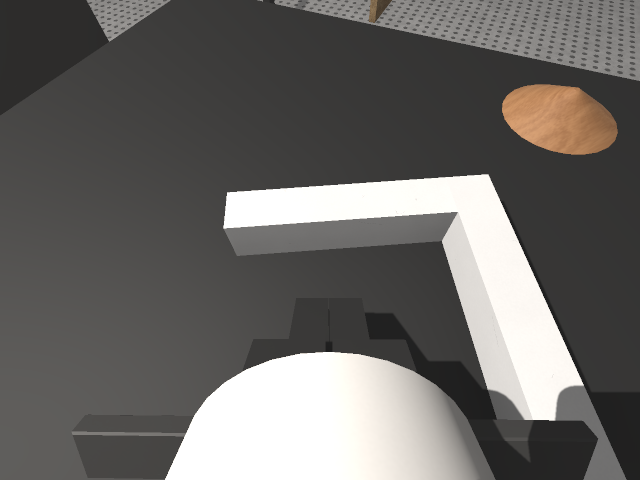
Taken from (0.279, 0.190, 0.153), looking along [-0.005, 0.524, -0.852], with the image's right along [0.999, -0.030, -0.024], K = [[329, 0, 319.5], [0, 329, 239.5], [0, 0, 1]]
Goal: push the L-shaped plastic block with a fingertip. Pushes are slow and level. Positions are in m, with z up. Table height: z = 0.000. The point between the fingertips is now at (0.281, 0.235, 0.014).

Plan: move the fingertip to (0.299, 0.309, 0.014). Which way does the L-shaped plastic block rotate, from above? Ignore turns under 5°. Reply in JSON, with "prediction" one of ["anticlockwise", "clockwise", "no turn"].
{"prediction": "clockwise"}

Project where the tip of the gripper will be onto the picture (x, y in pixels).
(355, 187)

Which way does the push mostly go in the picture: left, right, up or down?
up

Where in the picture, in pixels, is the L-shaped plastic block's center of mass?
(417, 260)
